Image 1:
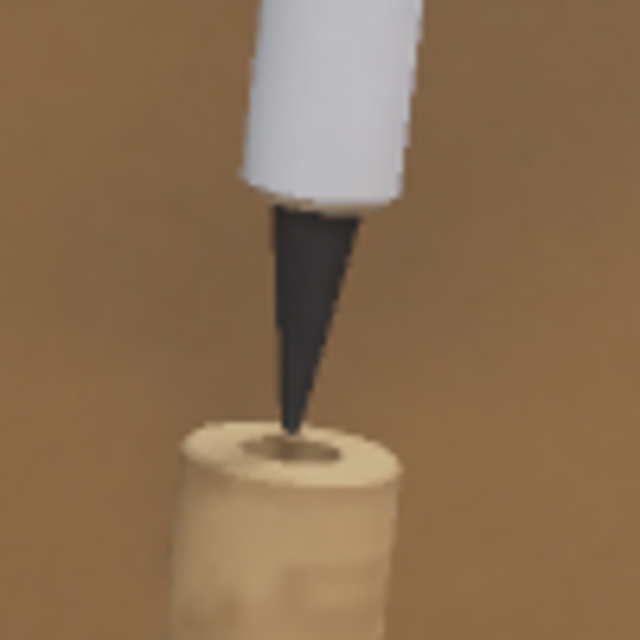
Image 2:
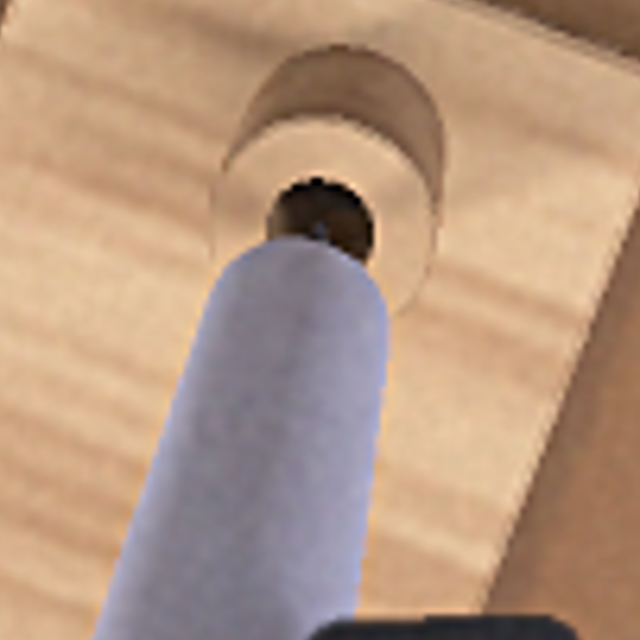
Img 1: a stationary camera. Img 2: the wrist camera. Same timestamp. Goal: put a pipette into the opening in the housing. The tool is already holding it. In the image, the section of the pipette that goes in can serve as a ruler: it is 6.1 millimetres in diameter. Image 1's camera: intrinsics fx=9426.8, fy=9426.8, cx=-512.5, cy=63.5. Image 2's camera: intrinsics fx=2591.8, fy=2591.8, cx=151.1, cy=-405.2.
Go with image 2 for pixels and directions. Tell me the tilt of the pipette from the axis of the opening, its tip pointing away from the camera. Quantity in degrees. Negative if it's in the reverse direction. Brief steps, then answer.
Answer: Tip at [318, 234]
50 mm back along its center line: [232, 606]
If it were straight, that would be at [221, 598]
The difference has a component of 4.8 px away from the camera
At about 22.88 px/mm, that's 4.8 / 22.88 = 0.2 mm
Its tail end leans asin(0.2 / 50) = 0° that way
Final answer: 0
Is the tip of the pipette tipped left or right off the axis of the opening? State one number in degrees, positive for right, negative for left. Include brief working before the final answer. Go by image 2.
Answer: Tip at [318, 234]
50 mm back along its center line: [232, 606]
If it were straight, that would be at [221, 598]
The difference has a component of 12.7 px right
At about 24.05 px/mm, that's 12.7 / 24.05 = 0.5 mm
Its tail end leans asin(0.5 / 50) = 1° that way, so its tip points left
Final answer: -1
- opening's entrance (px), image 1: [291, 450]
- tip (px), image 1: [290, 431]
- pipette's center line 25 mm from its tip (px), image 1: [334, 57]
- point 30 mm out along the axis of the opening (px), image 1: [340, 1]
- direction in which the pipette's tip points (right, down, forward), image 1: [-0.10, 0.97, 0.22]
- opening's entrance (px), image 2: [320, 232]
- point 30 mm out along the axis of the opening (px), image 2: [271, 414]
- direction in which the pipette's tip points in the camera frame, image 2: [0.14, -0.07, 0.99]
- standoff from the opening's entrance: 1.2 mm
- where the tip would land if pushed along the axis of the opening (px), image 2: [320, 228]
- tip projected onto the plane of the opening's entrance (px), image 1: [288, 449]
